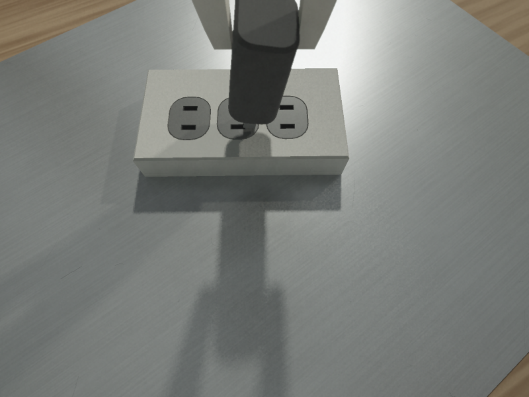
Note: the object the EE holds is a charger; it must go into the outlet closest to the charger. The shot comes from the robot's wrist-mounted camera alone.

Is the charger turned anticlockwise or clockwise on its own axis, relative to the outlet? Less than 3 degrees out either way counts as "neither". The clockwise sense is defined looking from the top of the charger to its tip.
neither

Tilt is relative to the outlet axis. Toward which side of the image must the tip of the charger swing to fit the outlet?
Right

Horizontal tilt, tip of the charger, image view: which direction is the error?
Left

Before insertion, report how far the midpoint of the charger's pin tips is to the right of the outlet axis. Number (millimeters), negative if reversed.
6.1

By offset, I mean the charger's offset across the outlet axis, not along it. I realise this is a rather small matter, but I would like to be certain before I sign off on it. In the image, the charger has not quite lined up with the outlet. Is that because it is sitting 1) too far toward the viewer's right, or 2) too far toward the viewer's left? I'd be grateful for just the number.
1

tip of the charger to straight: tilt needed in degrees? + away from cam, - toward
-3.4°

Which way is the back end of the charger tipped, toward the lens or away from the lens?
Toward the lens

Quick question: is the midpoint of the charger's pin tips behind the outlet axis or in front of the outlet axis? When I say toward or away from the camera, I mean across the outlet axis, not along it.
in front

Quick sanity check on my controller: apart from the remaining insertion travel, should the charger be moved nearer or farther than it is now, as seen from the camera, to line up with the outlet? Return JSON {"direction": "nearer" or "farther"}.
{"direction": "farther"}

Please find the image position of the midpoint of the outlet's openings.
(238, 117)

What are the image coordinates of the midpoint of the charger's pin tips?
(249, 117)

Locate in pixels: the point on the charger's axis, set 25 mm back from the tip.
(255, 86)

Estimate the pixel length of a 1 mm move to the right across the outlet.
1.8

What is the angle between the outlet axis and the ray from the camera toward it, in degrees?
37.1 degrees

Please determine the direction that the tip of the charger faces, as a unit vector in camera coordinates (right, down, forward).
[-0.15, 0.34, 0.93]

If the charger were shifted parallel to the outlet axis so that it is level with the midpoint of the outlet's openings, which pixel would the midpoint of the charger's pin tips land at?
(249, 120)
